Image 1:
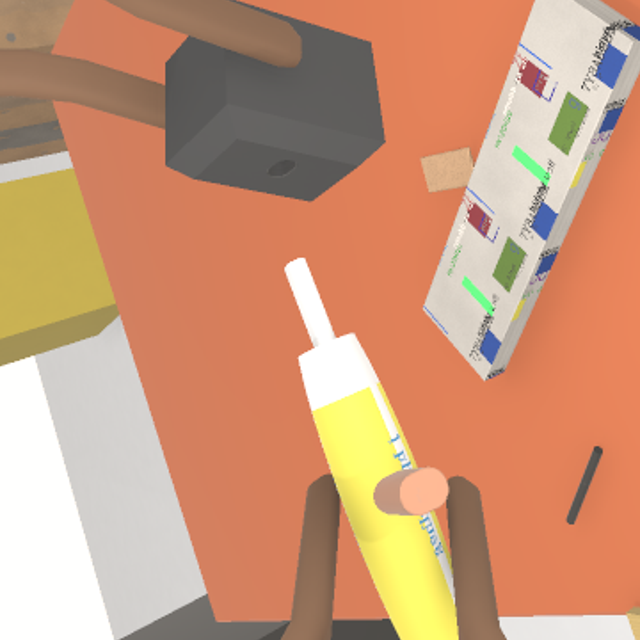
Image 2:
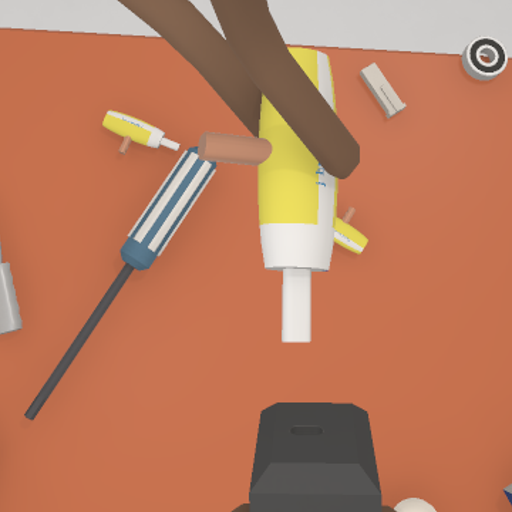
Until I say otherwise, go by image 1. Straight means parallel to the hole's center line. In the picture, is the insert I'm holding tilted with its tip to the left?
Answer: Yes
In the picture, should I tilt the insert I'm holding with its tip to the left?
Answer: No
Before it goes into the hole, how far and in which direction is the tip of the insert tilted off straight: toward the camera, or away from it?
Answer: 13° toward the camera
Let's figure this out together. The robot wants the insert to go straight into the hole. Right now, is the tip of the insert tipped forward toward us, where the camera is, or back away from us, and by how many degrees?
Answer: Forward toward us, 13 degrees.
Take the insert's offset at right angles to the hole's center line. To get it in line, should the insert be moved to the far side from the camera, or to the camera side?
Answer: To the far side from the camera, 1.0 mm.
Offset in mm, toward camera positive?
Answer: 1.0 mm
